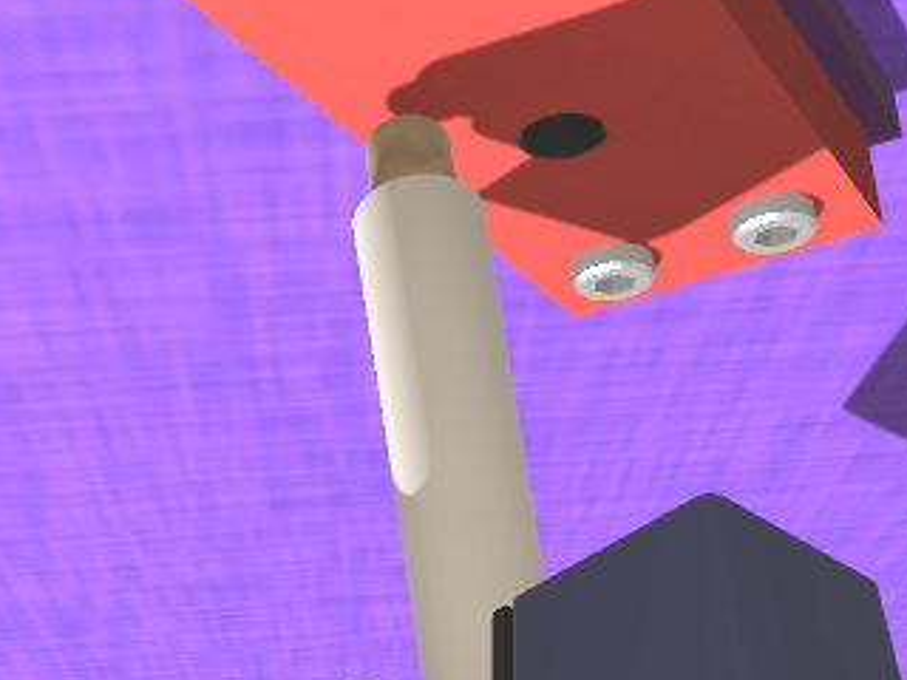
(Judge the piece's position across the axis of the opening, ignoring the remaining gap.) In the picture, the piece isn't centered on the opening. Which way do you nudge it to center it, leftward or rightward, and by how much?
Rightward, 7.5 mm

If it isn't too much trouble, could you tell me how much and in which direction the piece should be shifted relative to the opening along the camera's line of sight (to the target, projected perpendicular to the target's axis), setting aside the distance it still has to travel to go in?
4.7 mm away from the camera

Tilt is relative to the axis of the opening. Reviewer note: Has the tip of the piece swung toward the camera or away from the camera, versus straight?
The tip has swung 14° away from the camera.

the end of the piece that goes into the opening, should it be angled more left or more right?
right

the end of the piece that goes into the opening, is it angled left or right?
left
